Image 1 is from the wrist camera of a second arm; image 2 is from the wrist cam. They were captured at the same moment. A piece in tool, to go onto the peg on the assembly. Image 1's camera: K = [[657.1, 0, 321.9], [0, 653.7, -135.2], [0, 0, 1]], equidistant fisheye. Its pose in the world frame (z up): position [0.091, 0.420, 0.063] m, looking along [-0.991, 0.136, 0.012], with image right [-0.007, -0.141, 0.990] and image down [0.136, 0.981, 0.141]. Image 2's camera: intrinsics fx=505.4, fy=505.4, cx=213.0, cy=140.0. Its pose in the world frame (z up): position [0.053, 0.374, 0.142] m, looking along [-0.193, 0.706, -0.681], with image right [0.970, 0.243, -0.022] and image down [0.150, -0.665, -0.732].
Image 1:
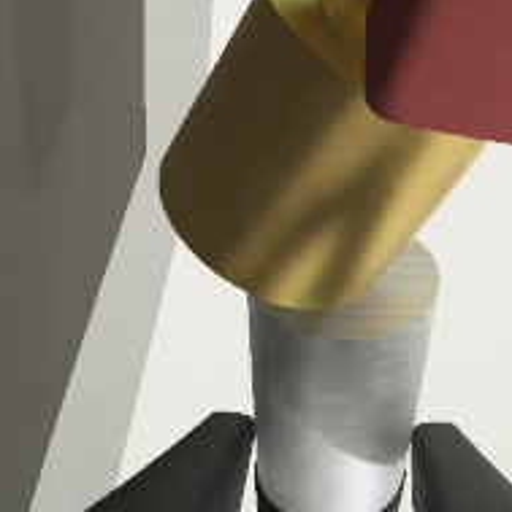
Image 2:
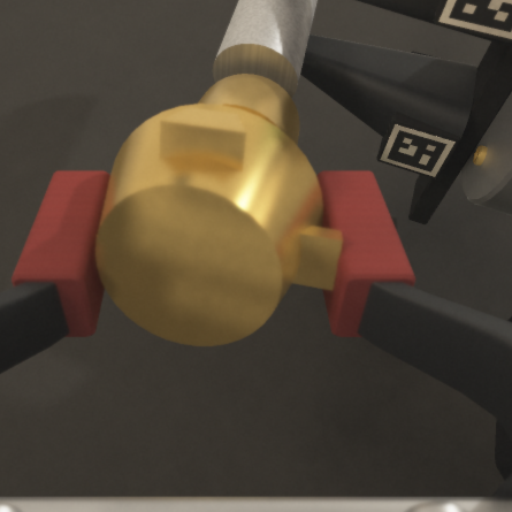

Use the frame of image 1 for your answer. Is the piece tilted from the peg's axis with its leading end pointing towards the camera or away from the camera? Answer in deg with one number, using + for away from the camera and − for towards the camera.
4
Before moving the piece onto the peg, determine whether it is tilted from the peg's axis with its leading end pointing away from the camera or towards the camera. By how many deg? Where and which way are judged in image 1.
away, 4°
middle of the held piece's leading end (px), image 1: (272, 214)
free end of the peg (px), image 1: (343, 272)
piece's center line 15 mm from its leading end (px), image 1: (347, 106)
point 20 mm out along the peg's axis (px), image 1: (352, 114)
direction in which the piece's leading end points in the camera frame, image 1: [-0.48, 0.86, 0.16]
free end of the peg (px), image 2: (254, 78)
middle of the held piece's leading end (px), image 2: (247, 124)
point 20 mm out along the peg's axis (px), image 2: (234, 142)
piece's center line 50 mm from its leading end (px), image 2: (197, 241)
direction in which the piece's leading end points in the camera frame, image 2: [0.20, -0.37, 0.91]
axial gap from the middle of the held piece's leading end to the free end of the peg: 7.9 mm
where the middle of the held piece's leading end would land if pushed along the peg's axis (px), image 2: (254, 100)
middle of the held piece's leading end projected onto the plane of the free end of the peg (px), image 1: (273, 270)
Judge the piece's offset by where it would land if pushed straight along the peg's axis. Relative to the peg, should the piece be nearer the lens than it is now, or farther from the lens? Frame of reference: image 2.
Nearer
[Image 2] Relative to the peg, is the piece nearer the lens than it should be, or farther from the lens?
Farther
